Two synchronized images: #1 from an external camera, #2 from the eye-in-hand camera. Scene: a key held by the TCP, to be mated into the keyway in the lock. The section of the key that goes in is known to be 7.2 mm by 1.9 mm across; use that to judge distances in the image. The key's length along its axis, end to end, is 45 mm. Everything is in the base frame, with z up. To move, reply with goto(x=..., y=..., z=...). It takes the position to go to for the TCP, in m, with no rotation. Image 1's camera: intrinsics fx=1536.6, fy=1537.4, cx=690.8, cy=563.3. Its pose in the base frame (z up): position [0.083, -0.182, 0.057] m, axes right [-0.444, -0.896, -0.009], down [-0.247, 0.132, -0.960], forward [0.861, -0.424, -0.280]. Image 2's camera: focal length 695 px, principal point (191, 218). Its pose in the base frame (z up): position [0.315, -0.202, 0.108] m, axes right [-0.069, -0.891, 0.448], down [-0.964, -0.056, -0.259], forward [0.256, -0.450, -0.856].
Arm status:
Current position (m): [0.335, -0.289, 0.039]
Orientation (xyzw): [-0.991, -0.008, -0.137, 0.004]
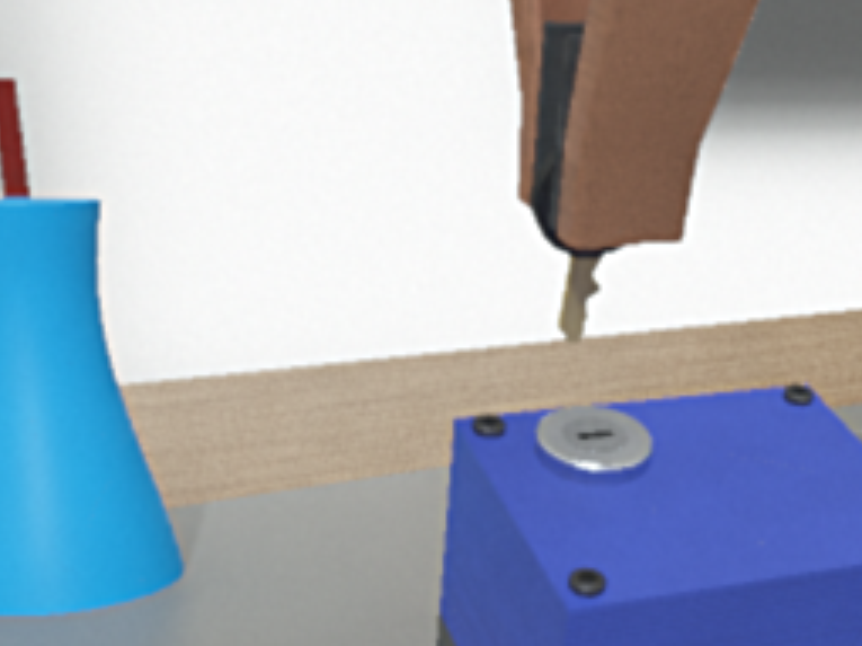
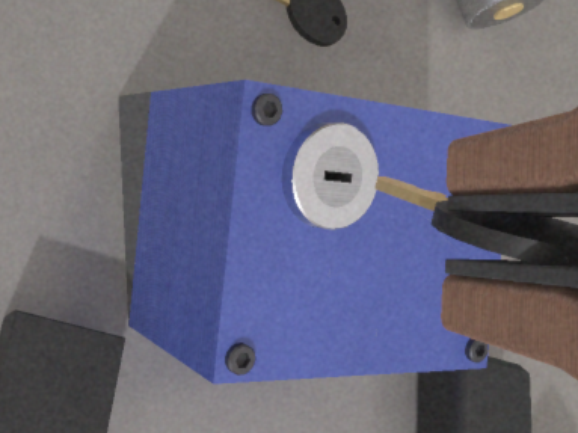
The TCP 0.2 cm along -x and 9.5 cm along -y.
goto(x=0.333, y=-0.384, z=0.039)
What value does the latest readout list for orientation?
[-0.991, -0.008, -0.137, 0.004]
